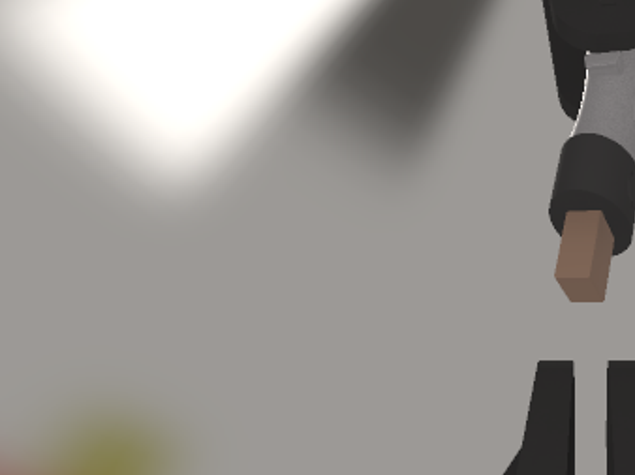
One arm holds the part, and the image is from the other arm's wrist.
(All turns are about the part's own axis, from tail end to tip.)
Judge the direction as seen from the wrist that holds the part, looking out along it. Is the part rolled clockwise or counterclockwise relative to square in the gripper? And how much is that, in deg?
Clockwise, 15°
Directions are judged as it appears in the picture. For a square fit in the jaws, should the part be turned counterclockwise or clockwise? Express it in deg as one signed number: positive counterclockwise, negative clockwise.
-15
